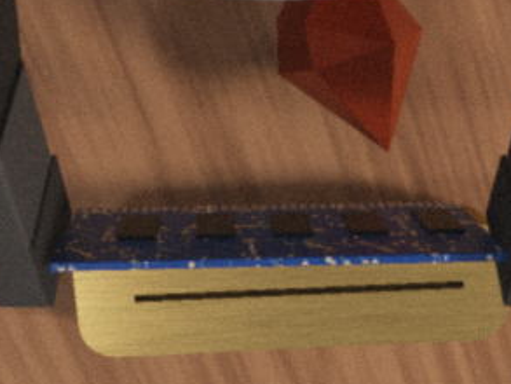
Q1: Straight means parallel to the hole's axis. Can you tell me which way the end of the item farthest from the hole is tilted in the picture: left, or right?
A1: Right

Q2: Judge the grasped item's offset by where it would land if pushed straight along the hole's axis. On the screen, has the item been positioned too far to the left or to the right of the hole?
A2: It has been positioned too far to the left.

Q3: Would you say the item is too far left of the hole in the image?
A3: Yes

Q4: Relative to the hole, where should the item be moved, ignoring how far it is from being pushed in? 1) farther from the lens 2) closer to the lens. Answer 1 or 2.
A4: 1

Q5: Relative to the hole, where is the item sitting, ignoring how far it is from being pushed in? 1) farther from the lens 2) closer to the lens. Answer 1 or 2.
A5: 2

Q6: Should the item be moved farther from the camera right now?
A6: Yes

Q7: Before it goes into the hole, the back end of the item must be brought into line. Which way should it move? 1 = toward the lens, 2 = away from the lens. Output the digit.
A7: 1

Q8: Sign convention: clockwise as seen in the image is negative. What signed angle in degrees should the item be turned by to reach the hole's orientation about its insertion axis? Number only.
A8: 2

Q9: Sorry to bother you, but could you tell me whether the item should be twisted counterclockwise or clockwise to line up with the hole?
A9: Counterclockwise

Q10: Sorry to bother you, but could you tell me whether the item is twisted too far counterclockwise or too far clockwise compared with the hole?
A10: Clockwise
